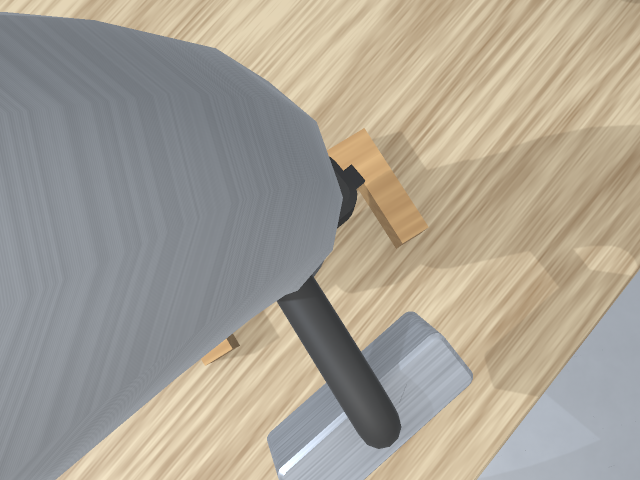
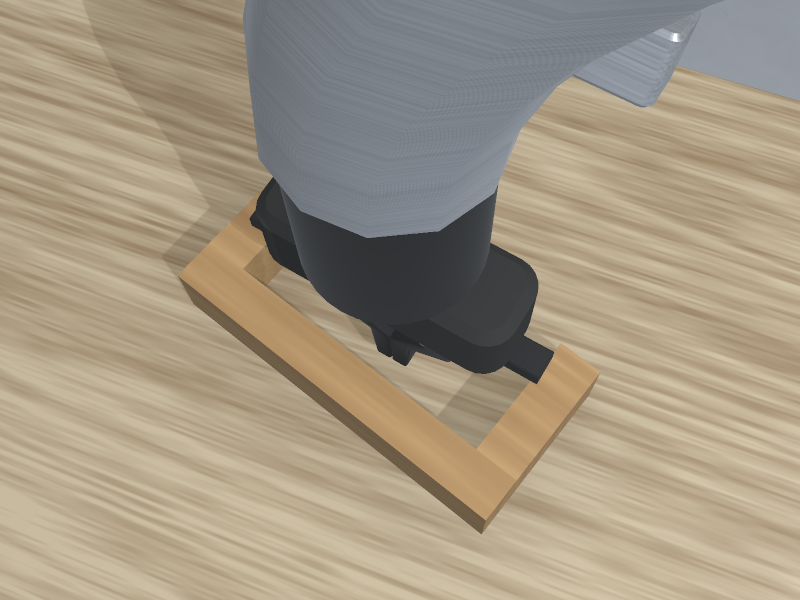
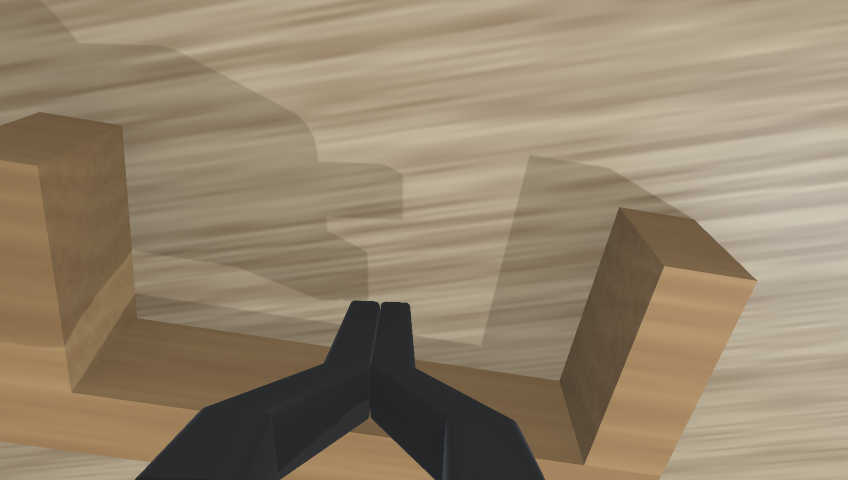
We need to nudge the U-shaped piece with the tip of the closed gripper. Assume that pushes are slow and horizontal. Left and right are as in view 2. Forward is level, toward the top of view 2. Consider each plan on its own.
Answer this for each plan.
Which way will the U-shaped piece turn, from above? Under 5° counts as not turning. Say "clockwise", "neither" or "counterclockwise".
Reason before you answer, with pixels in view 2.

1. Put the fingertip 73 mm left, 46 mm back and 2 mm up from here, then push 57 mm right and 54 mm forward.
Center of mass: (366, 357)
Path: (186, 470) to (355, 322)
Looking along the push, its line passes 12 mm left of the center of mass.
Pushing on the left turns it clockwise.
Answer: clockwise

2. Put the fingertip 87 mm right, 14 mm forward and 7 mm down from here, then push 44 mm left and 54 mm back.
Center of mass: (366, 357)
Path: (637, 313) to (525, 458)
Looking along the push, its line passes 65 mm left of the center of mass.
Pushing on the left turns it clockwise.
Answer: clockwise

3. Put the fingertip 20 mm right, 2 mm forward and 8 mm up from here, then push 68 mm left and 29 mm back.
Center of mass: (366, 357)
Path: (456, 329) to (257, 409)
Looking along the push, its line passes 5 mm left of the center of mass.
Pushing on the left turns it clockwise.
Answer: clockwise
